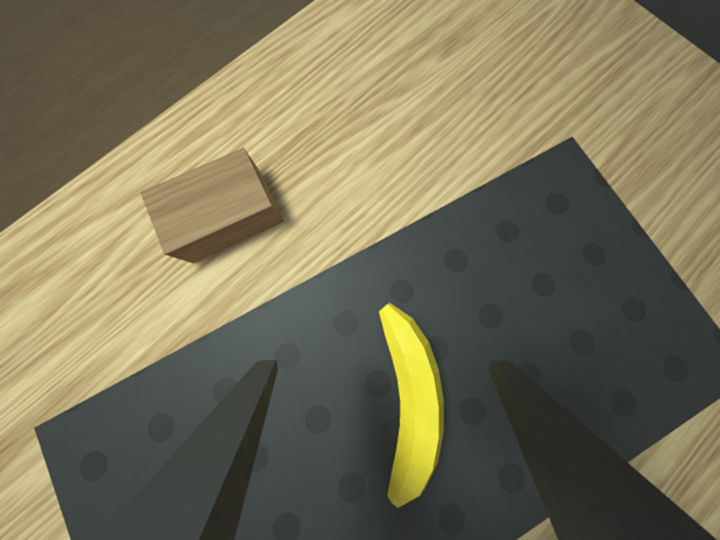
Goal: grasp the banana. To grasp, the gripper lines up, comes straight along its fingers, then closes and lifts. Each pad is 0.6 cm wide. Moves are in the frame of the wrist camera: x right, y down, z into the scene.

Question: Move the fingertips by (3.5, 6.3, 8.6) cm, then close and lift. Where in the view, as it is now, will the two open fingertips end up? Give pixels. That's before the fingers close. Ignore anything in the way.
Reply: (365, 409) and (479, 409)

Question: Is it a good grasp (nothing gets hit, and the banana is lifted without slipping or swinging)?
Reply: Yes.

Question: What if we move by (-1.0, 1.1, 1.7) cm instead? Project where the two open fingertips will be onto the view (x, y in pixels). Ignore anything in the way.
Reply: (267, 374) and (449, 375)
